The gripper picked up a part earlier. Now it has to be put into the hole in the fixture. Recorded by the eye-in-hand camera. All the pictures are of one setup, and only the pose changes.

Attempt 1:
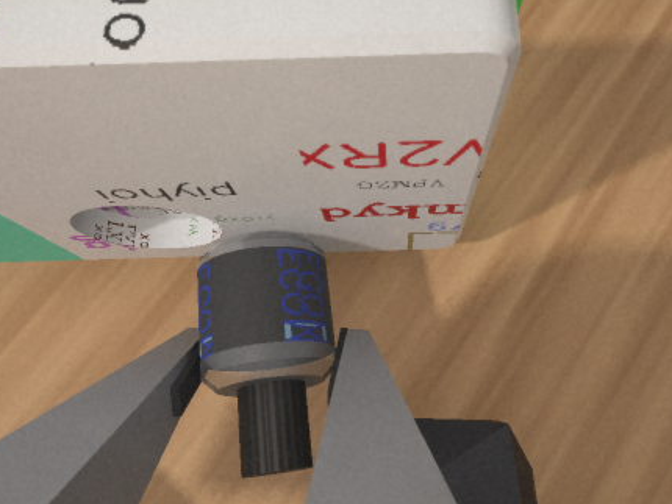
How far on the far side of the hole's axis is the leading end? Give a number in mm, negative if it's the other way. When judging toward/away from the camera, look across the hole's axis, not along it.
4

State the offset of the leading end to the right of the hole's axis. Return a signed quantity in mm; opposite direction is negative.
17

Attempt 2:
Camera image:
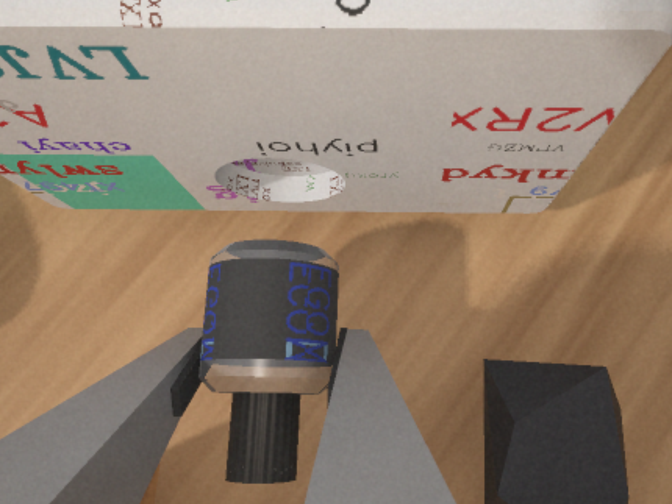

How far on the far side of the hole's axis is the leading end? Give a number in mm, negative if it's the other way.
0

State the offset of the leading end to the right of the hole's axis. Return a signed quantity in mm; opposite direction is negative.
0

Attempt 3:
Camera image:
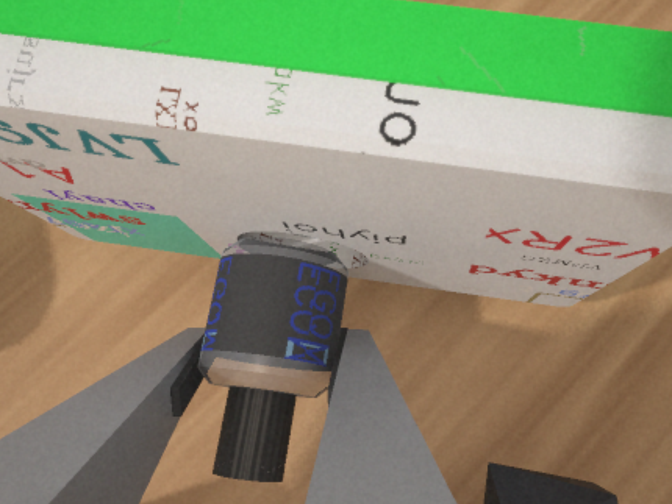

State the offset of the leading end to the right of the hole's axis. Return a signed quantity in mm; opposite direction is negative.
-2

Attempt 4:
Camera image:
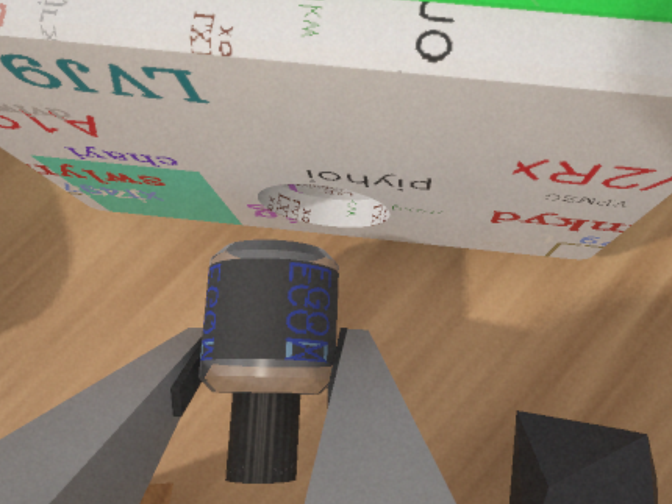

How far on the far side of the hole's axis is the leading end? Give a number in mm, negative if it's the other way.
3

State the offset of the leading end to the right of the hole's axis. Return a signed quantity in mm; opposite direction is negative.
-6

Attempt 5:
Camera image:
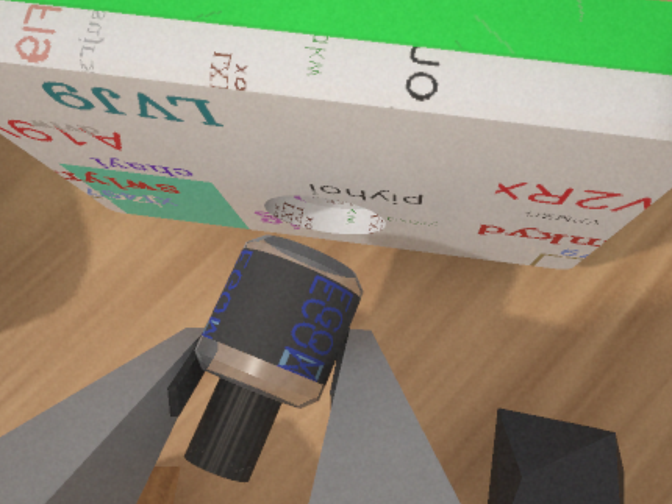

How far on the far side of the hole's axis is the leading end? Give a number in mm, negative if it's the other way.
-7

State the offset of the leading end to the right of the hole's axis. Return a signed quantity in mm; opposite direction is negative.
-1

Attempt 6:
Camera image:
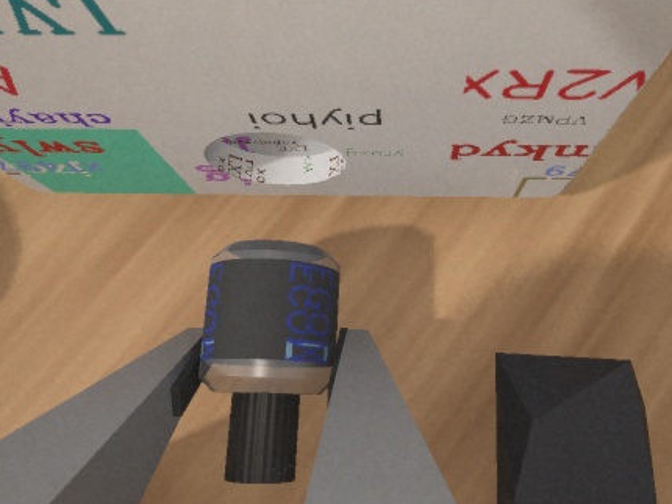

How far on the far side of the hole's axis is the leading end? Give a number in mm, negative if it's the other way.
8

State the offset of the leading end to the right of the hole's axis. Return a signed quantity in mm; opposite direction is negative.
1

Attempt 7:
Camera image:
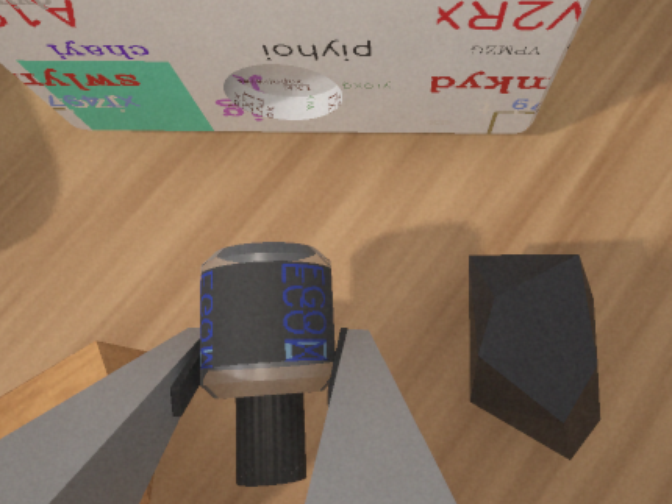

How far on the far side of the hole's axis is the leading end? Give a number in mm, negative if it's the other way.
-5

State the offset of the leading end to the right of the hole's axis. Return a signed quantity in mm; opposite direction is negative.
-1

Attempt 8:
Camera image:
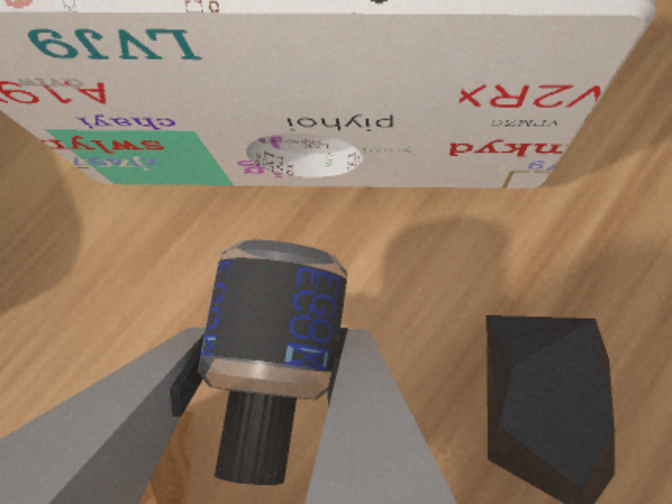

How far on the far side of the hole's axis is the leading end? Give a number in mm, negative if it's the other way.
-10

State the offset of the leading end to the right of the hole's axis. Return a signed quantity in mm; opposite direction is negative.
-2
